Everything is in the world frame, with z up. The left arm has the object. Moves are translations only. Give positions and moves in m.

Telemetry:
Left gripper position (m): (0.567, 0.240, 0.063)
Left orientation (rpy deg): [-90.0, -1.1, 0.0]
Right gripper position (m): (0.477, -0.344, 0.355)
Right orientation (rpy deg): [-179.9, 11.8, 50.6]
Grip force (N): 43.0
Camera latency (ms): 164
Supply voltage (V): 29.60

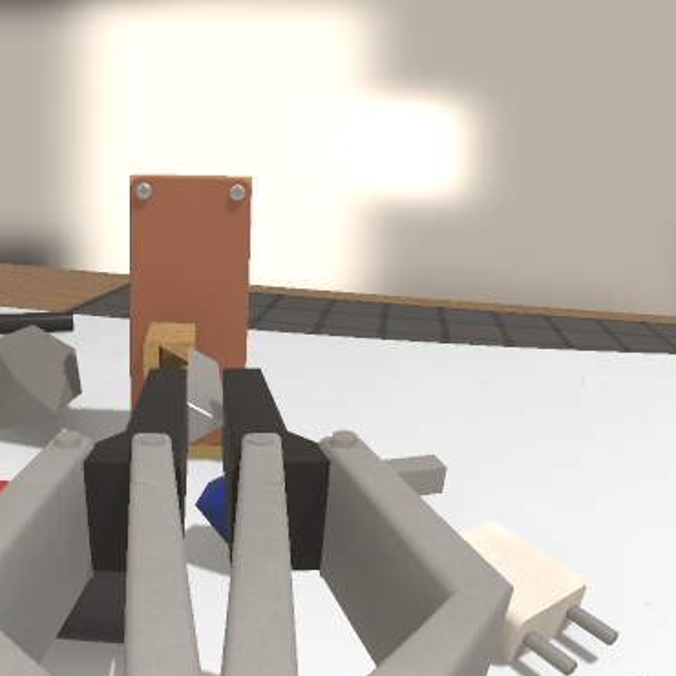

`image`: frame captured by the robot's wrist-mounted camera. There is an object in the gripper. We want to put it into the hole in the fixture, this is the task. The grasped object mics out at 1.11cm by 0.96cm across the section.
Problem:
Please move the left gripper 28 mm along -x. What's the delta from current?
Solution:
(-0.028, 0.000, 0.000)
